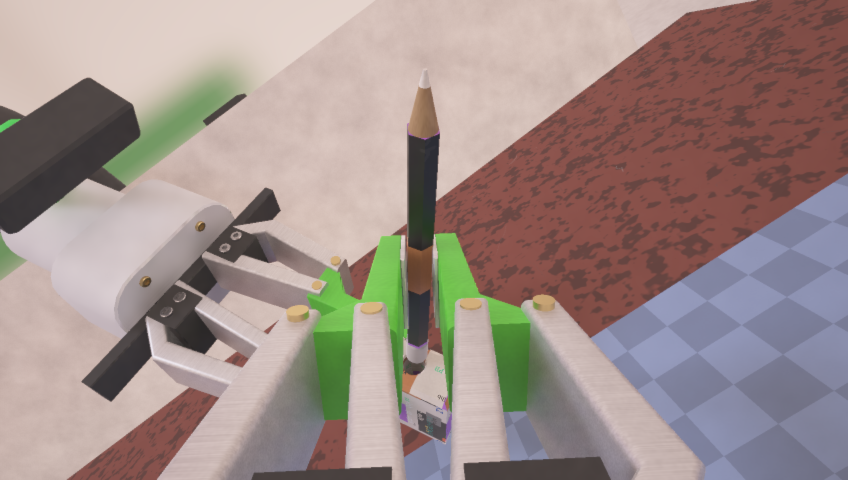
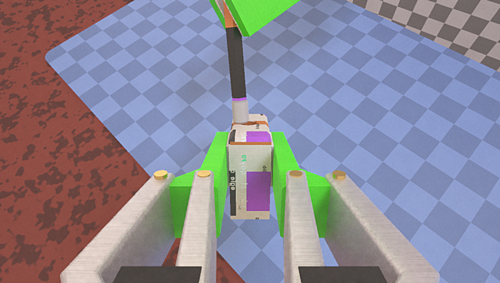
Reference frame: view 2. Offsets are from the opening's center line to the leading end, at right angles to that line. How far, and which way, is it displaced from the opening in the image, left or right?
3.6 mm left
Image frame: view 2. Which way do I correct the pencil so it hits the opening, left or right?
right
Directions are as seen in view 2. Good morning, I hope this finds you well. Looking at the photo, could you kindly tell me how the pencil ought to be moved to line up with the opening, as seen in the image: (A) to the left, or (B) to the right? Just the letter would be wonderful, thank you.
B
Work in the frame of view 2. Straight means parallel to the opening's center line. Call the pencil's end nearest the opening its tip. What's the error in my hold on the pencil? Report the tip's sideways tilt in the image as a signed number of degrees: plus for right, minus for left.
4.0°
